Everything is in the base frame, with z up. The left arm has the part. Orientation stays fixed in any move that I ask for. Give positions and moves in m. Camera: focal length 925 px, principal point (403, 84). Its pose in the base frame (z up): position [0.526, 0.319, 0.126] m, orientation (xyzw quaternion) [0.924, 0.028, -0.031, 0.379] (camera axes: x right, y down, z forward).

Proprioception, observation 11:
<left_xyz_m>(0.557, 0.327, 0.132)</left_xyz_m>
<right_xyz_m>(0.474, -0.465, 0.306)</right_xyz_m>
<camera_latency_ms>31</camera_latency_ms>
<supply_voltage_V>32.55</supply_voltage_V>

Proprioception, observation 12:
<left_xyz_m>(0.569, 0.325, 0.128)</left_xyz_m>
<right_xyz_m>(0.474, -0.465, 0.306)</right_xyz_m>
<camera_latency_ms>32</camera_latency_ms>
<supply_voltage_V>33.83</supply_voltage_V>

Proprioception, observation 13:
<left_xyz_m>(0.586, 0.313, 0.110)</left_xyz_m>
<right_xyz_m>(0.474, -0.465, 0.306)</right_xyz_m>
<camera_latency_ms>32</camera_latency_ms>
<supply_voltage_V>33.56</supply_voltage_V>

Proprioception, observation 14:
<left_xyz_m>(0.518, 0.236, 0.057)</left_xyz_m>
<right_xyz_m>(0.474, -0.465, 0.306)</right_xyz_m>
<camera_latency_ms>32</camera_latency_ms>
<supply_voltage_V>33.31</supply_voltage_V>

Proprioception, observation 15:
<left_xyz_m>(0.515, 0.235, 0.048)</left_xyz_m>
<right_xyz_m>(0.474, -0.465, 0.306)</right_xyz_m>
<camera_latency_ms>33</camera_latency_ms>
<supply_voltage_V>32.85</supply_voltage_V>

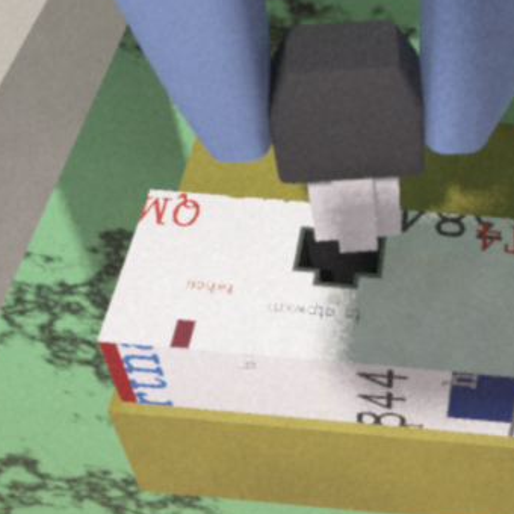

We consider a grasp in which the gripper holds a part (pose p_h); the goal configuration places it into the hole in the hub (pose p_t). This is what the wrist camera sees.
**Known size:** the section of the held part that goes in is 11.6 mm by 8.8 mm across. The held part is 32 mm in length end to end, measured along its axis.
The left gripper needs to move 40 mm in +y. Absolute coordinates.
(0.515, 0.275, 0.048)

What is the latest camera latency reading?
33 ms
